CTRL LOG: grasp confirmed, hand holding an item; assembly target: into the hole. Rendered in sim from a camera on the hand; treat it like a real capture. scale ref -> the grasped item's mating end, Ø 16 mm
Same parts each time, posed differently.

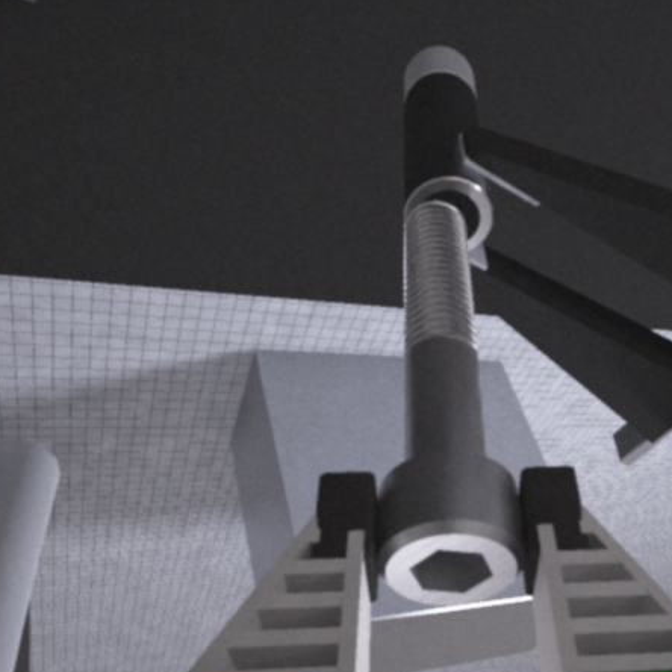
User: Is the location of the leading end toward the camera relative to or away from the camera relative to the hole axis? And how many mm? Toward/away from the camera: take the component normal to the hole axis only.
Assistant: away, 2.0 mm

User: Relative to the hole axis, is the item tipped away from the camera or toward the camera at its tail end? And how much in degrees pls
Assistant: 0°

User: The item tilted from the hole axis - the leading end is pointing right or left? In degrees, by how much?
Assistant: 0°

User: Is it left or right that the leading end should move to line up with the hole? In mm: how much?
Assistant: right, 3.5 mm

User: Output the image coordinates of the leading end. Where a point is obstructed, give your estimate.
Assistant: (435, 227)

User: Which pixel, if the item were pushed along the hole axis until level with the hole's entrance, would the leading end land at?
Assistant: (435, 226)

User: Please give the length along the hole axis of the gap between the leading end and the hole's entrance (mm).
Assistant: 0.2 mm

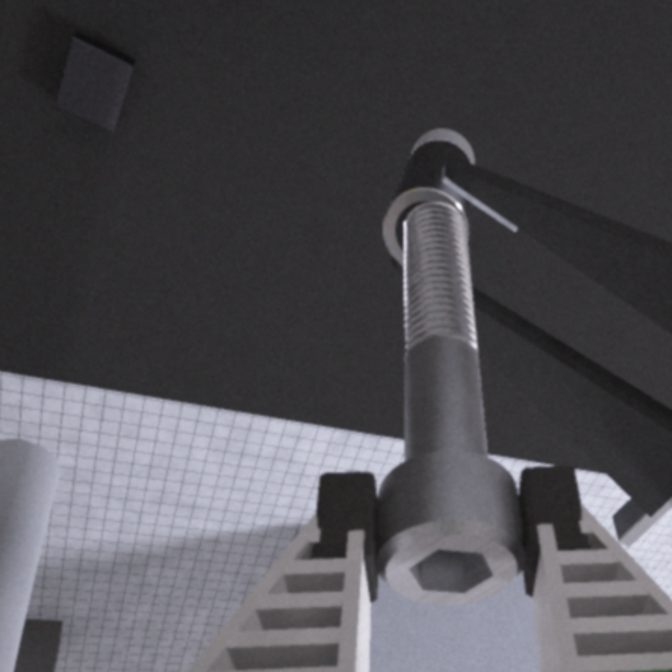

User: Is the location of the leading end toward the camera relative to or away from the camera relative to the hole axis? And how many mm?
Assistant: toward, 3.3 mm

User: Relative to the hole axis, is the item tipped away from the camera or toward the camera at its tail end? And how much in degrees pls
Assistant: away, 14°

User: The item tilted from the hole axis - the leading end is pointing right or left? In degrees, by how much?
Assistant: left, 8°

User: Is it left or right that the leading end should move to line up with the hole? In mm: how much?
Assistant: left, 2.1 mm

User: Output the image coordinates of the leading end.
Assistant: (435, 227)

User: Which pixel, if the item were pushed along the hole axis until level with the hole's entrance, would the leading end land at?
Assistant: (436, 222)

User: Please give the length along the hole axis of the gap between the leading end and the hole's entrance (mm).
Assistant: 4.5 mm

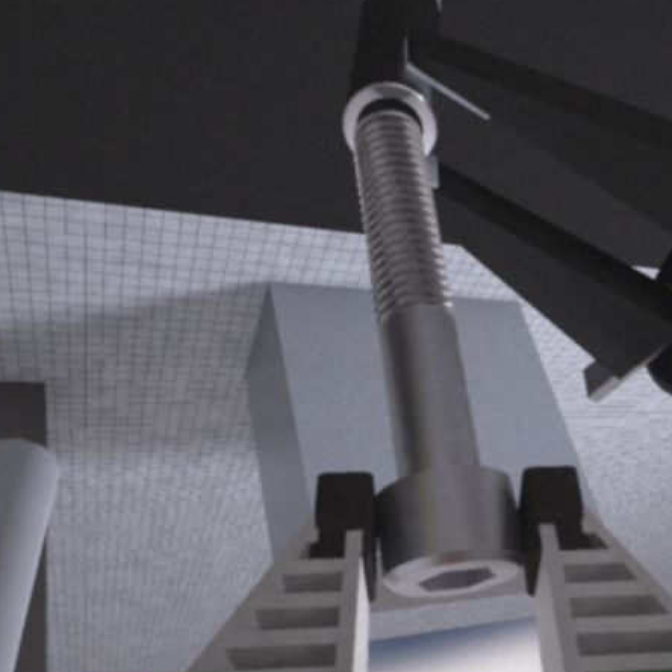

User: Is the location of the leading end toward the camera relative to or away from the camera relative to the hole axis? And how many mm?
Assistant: toward, 5.6 mm

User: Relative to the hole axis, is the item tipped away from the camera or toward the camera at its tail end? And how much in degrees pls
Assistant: away, 11°

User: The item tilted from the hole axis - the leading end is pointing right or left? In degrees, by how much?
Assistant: left, 11°

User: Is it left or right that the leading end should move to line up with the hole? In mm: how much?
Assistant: right, 0.5 mm

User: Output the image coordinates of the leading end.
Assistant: (386, 136)

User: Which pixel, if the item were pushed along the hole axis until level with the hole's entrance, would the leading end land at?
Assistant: (389, 107)

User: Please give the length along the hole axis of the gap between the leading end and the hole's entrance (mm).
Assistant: 12.4 mm
